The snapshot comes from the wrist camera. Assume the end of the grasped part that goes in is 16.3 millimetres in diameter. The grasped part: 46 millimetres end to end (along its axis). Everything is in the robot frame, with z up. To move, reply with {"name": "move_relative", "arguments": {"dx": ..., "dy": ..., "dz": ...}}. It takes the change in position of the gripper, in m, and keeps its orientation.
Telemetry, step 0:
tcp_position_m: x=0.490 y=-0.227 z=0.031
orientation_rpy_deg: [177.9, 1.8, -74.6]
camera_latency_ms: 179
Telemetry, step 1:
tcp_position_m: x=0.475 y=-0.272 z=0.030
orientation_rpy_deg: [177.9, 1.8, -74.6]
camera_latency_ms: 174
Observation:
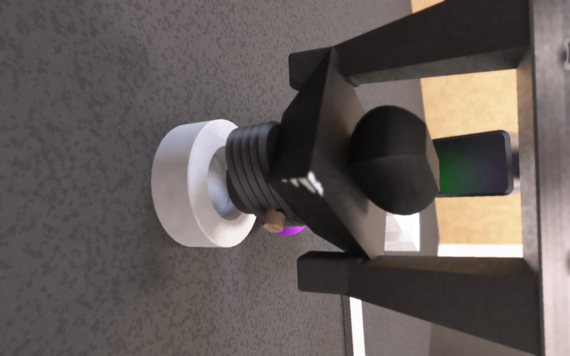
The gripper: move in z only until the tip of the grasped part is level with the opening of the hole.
{"name": "move_relative", "arguments": {"dx": 0.000, "dy": 0.000, "dz": -0.003}}
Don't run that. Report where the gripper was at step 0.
x=0.490 y=-0.227 z=0.031
